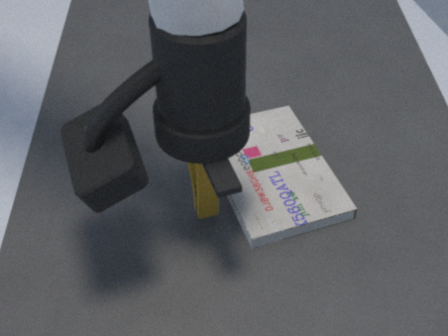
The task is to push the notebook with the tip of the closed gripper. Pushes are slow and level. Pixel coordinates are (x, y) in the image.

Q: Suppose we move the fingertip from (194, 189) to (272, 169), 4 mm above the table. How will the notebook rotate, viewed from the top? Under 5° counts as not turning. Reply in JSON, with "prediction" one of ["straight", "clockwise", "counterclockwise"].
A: {"prediction": "straight"}
